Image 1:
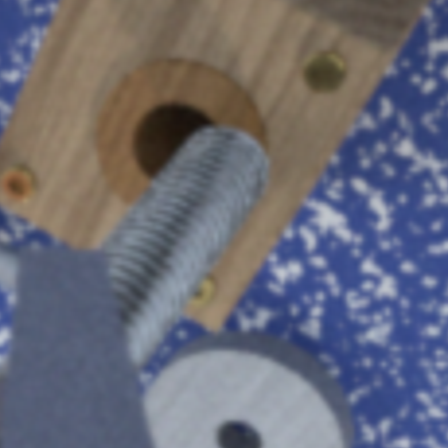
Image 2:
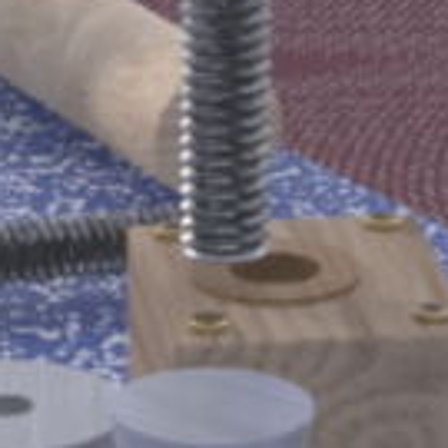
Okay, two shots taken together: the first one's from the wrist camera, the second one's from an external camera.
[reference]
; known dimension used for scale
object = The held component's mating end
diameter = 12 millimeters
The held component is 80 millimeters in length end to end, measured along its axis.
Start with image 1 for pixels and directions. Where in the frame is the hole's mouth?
(177, 147)

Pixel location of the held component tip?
(225, 167)

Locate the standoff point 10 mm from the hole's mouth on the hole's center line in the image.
(151, 175)

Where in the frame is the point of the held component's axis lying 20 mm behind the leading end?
(173, 235)

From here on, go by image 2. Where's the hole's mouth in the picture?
(274, 268)

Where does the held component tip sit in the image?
(225, 252)

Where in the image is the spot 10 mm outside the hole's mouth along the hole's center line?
(276, 198)

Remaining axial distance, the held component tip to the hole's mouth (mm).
4 mm

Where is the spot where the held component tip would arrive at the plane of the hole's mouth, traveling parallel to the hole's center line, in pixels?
(225, 277)

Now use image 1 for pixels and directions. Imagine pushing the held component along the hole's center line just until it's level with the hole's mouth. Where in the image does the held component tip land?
(233, 157)

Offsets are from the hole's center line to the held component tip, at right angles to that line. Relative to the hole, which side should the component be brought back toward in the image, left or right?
Left

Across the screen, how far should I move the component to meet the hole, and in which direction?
8 mm to the left

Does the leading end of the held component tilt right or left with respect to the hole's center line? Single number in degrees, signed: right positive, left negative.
+0.2

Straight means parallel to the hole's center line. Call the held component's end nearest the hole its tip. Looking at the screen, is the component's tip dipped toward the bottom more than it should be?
No

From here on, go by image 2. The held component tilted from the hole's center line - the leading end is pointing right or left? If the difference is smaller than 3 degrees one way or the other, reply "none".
none
